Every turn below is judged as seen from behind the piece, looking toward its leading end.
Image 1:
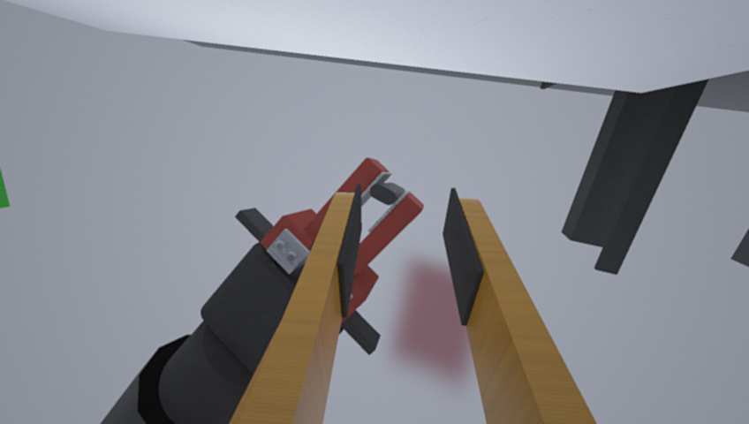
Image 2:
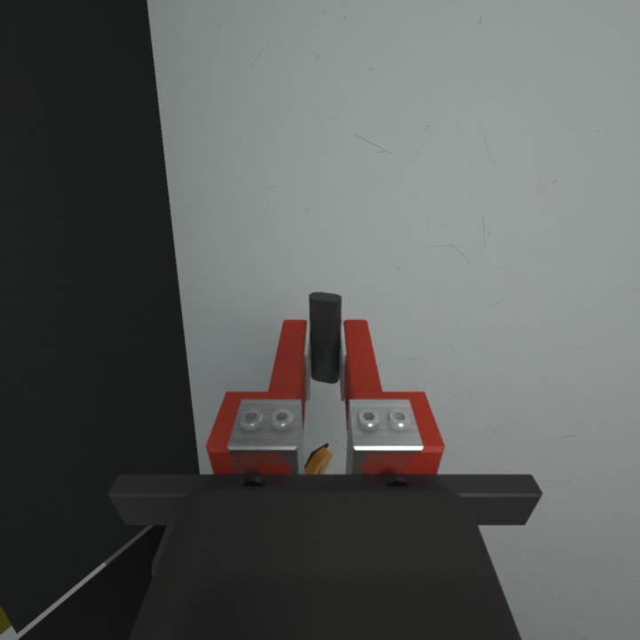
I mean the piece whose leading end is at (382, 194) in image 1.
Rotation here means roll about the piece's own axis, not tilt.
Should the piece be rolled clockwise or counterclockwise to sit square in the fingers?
counterclockwise
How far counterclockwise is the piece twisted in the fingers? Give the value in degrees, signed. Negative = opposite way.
-17
